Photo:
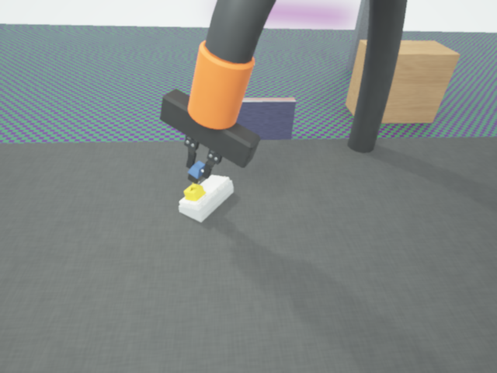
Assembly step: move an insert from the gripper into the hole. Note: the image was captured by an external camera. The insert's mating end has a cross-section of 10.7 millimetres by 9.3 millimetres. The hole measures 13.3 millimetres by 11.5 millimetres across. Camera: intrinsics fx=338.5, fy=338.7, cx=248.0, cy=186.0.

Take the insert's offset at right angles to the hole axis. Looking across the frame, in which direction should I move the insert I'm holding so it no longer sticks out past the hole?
To the left.

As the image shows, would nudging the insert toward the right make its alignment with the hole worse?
Yes

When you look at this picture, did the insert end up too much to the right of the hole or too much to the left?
right

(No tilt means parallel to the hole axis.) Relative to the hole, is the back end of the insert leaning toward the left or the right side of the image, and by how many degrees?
Toward the right side, 21 degrees

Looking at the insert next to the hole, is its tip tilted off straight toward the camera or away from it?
Its tip is tilted off away from the camera.

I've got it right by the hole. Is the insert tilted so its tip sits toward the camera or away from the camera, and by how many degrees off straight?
Tip away from the camera, 25°

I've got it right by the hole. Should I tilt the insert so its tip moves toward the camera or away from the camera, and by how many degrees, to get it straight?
Tip toward the camera, 25°
